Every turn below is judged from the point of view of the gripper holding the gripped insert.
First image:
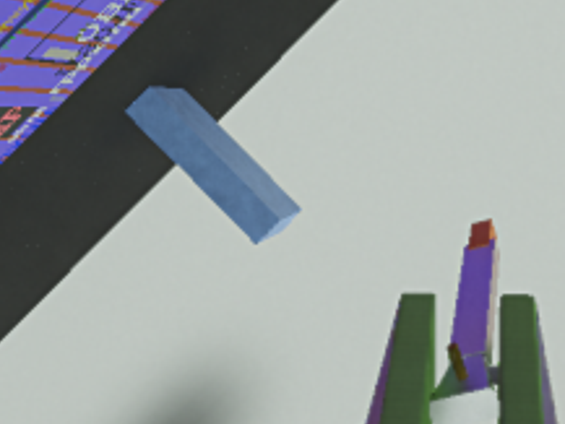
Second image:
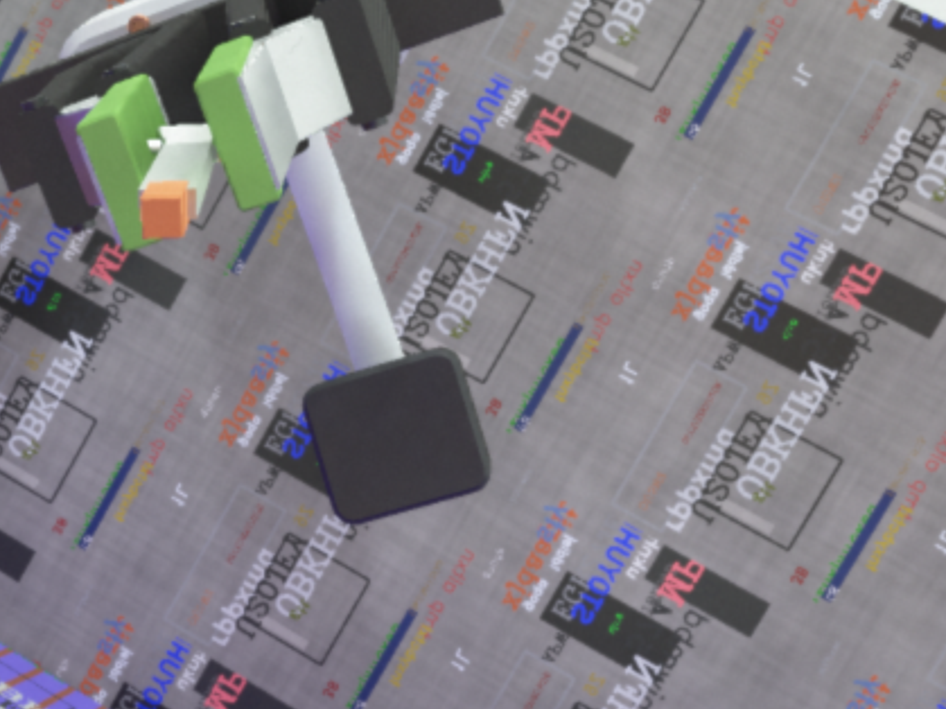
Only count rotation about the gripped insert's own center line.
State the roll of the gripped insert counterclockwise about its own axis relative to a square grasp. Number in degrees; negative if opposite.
+17.4
